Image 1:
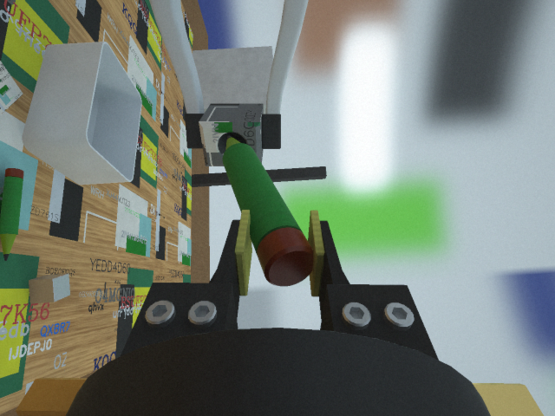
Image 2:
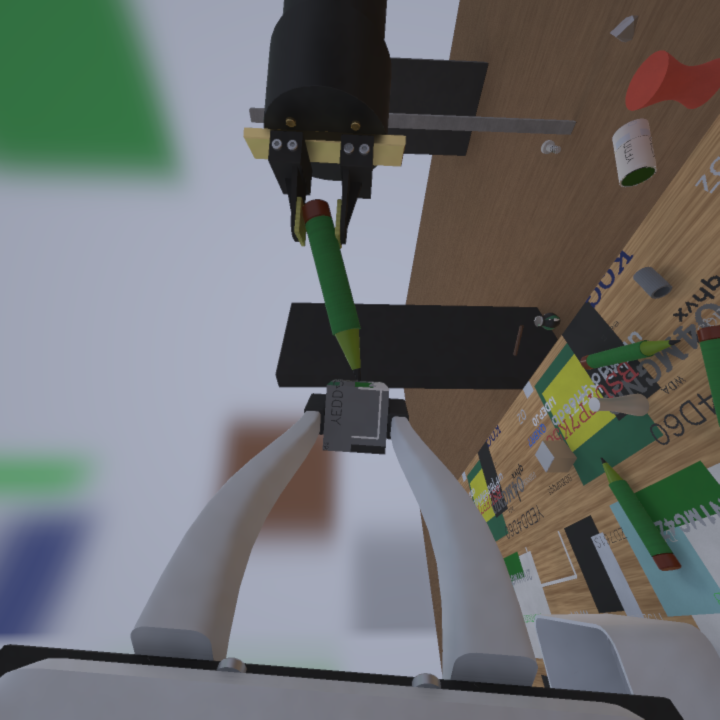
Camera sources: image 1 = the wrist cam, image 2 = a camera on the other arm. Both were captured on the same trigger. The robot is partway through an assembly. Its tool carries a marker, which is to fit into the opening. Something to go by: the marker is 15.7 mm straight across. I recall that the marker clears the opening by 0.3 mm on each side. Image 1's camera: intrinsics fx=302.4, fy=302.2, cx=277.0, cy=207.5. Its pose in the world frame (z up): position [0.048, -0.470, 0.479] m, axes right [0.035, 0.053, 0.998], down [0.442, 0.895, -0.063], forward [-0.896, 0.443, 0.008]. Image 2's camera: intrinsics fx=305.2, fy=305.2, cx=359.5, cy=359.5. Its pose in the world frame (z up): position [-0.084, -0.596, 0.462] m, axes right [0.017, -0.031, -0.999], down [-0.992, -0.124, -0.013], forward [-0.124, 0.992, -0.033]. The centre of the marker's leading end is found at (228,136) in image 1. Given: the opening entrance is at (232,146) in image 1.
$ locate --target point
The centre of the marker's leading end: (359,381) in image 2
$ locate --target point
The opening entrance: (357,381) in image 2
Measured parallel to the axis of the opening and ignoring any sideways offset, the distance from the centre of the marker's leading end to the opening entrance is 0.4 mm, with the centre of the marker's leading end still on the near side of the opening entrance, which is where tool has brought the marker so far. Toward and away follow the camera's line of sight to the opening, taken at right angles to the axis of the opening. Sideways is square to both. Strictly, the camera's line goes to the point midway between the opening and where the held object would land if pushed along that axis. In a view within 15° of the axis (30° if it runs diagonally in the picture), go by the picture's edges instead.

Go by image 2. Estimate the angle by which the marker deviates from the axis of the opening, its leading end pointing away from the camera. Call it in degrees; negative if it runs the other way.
-0.7

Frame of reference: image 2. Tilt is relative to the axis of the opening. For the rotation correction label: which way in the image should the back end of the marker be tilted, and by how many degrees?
Right, 18.1°

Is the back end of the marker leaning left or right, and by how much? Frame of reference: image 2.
Left, 18.1°

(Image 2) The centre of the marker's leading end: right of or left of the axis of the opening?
right

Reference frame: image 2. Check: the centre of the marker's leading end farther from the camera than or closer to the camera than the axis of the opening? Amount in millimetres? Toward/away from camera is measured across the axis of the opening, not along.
closer, 6.0 mm

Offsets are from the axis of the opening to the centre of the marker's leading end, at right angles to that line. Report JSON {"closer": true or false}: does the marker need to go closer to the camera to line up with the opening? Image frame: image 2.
{"closer": false}
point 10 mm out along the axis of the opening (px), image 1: (229,154)
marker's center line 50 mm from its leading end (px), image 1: (250,182)
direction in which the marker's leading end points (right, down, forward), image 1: [-0.30, -0.55, 0.78]
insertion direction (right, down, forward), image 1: [0.01, -0.58, 0.82]
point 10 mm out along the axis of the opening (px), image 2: (358,363)
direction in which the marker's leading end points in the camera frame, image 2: [0.25, 0.97, -0.04]
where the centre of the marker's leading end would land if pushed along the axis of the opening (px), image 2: (359,382)
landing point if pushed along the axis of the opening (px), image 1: (228,136)

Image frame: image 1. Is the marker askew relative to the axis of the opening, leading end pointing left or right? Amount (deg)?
left, 16.8°

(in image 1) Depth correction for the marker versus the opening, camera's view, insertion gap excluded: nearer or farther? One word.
farther

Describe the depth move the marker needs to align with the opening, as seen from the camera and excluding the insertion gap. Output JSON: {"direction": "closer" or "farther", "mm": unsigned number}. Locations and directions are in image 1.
{"direction": "farther", "mm": 5.1}
